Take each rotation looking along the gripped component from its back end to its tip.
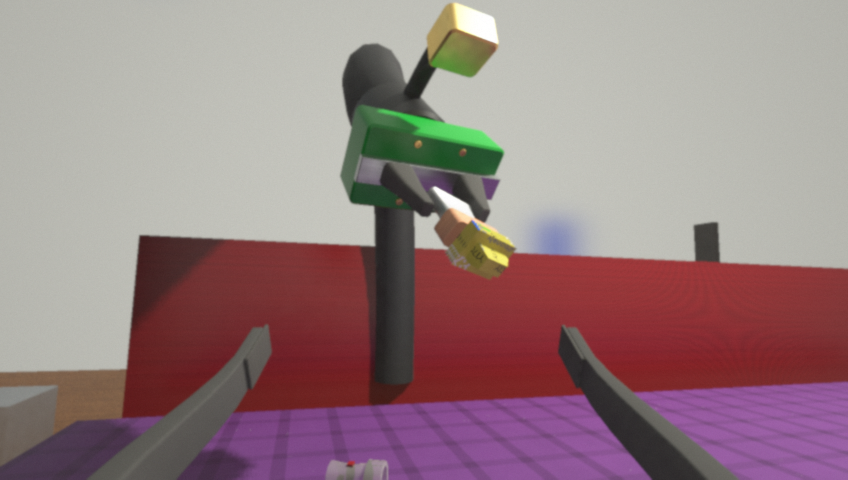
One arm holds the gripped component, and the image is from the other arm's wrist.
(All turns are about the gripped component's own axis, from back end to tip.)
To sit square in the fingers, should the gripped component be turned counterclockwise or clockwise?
clockwise
